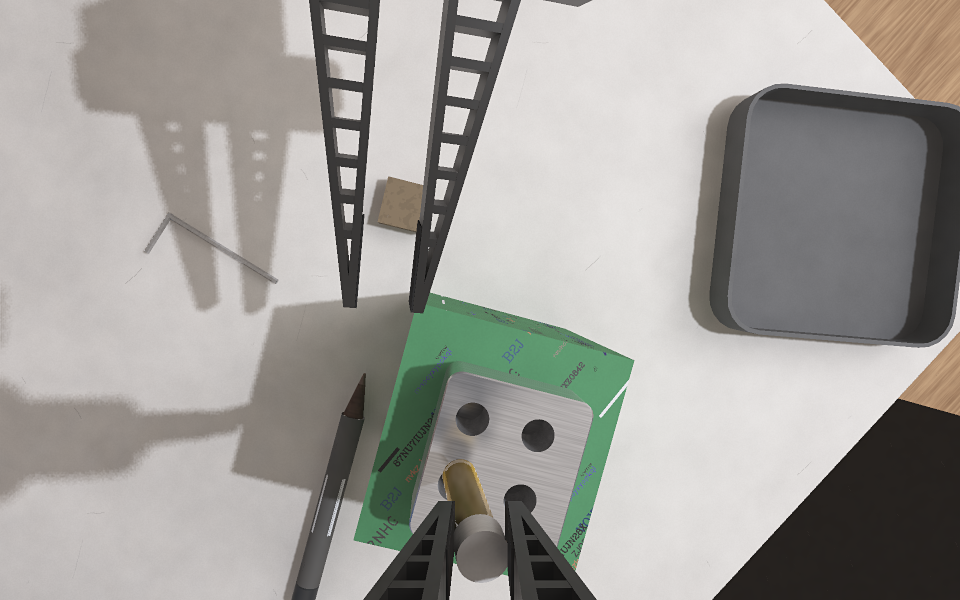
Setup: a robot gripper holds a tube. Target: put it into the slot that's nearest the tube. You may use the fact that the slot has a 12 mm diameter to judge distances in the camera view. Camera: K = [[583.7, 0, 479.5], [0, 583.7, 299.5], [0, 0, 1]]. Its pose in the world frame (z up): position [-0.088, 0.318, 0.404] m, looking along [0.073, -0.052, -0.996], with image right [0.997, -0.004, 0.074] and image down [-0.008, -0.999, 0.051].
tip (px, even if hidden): (459, 474)
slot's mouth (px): (454, 485)
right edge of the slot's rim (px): (471, 483)
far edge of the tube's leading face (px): (460, 488)
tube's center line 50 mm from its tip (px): (482, 554)
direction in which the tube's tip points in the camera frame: [-0.15, -0.11, 0.98]
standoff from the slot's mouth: 0.0119 m
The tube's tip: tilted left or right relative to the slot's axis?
left
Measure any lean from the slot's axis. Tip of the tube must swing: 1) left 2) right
2
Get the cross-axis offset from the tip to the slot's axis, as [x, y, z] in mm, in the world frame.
[-1.2, -8.0, 0.0]
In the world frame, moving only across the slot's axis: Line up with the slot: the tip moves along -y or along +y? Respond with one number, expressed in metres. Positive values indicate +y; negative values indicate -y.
-0.0080
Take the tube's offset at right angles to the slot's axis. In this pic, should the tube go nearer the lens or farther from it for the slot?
Farther
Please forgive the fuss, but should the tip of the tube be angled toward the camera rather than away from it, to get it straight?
No
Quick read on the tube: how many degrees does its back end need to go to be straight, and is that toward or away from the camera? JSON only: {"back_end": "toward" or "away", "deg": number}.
{"back_end": "toward", "deg": 3.6}
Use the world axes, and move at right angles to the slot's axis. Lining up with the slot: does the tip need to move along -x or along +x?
-x
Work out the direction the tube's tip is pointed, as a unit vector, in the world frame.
[-0.08, 0.06, -1.00]
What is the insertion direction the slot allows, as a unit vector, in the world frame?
[0.00, 0.00, -1.00]
